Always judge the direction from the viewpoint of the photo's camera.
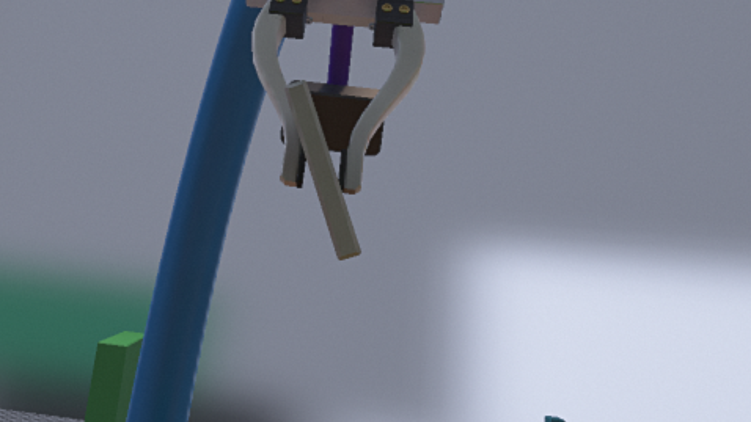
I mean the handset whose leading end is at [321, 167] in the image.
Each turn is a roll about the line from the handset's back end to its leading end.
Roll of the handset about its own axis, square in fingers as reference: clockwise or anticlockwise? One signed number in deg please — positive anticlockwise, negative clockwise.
24.1
